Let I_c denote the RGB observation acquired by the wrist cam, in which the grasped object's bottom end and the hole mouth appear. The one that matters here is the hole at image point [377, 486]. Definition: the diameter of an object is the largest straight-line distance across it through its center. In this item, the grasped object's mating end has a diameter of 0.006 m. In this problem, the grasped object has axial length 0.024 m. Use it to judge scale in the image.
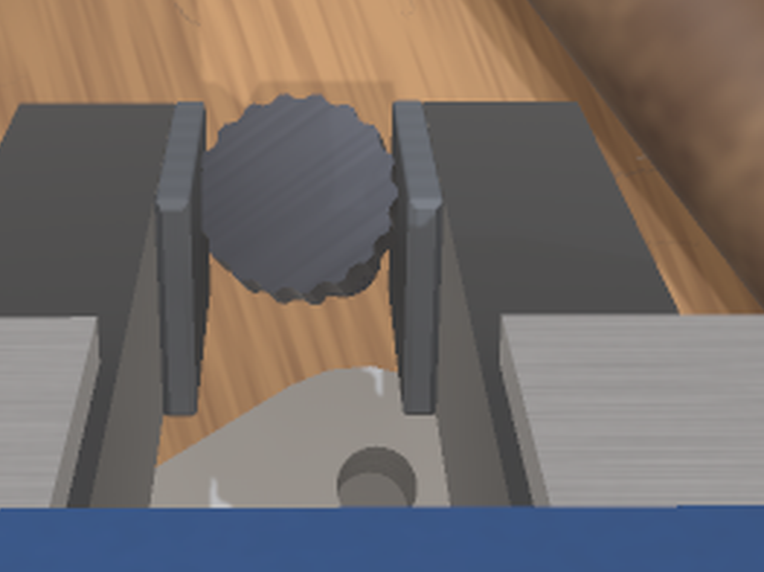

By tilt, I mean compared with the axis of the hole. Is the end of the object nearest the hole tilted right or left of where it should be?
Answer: right
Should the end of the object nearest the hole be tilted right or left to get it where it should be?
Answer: left
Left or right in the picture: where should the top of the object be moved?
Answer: Right
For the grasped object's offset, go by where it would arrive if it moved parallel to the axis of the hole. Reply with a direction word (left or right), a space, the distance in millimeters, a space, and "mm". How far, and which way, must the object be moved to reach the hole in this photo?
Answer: right 3 mm
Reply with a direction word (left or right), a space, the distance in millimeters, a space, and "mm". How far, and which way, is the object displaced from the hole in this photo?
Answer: left 3 mm
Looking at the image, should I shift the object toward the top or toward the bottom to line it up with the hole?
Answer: Shift it toward the bottom of the image.
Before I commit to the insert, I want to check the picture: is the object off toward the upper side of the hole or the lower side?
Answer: It's off toward the upper side in the picture.
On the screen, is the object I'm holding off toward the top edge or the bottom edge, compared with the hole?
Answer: top
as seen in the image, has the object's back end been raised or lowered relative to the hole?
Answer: it's been lowered.
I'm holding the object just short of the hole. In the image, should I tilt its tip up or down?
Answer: Down
